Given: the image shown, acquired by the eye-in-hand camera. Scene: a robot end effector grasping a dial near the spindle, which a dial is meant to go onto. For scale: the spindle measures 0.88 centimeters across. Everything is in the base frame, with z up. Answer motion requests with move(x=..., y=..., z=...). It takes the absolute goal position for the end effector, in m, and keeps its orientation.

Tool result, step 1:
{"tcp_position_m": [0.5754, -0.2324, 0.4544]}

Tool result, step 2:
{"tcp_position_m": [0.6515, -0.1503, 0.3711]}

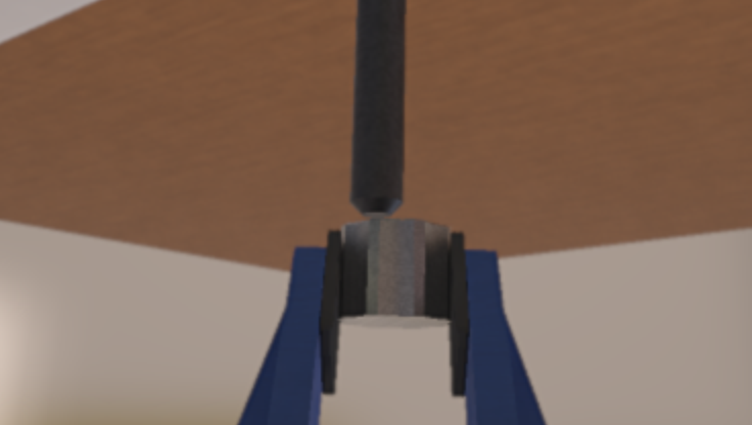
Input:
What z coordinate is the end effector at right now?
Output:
0.3711 m
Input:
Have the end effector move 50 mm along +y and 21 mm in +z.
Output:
move(x=0.6515, y=-0.1003, z=0.3921)
